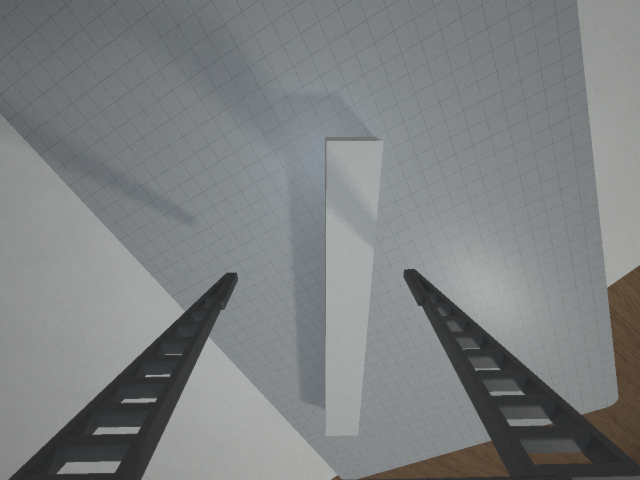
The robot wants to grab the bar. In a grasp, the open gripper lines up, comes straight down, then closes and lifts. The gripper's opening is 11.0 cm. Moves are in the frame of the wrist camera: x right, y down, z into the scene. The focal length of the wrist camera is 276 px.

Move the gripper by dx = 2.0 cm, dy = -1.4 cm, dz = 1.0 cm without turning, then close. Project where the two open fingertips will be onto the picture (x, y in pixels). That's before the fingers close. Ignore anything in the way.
(270, 253) and (427, 250)

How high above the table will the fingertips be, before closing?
1.8 cm

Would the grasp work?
Yes.

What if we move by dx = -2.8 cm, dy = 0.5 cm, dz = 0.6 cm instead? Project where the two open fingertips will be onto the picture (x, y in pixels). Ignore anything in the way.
(200, 282) and (360, 278)

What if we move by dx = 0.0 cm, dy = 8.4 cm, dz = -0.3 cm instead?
(236, 405) and (405, 401)
